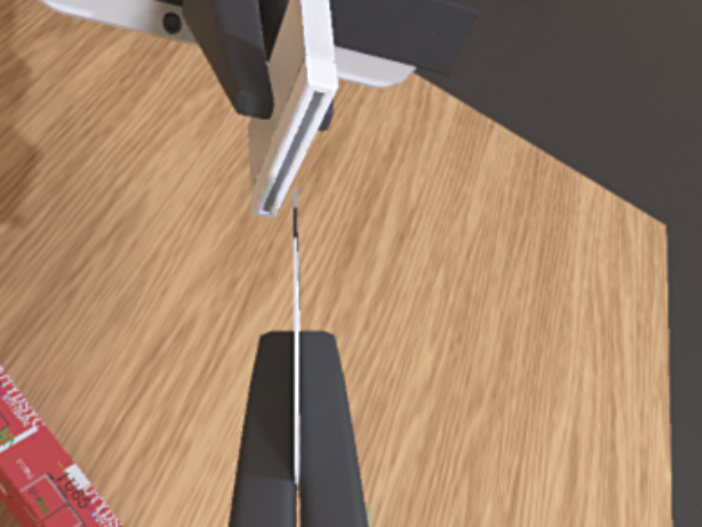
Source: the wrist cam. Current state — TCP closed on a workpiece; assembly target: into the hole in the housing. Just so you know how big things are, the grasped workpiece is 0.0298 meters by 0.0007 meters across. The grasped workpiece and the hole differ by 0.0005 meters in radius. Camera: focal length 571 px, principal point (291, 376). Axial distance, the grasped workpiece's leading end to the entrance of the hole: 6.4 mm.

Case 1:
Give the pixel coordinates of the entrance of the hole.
(288, 161)
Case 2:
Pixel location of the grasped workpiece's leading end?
(296, 236)
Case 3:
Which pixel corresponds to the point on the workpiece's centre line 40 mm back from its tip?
(297, 437)
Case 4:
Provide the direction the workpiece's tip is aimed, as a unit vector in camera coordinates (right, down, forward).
[0.00, -0.94, 0.33]
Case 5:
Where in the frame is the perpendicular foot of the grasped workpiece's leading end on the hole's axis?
(290, 191)
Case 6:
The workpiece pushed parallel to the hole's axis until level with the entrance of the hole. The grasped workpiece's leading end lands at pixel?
(294, 209)
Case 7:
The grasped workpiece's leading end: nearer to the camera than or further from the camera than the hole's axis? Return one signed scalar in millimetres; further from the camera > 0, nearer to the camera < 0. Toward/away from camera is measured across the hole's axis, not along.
14
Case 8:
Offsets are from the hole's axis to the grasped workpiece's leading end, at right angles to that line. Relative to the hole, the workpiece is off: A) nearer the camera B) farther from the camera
B
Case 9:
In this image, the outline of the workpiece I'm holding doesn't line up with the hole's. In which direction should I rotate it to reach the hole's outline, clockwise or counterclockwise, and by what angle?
Clockwise, 19.7°.
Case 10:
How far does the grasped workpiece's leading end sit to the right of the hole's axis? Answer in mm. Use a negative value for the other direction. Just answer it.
1
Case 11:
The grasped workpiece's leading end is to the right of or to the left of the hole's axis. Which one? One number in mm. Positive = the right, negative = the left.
1
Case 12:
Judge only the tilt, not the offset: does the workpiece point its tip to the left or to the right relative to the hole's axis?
Right
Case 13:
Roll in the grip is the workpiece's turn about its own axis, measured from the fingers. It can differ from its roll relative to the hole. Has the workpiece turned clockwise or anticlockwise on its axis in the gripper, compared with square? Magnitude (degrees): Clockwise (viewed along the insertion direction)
Anticlockwise, 0.8°
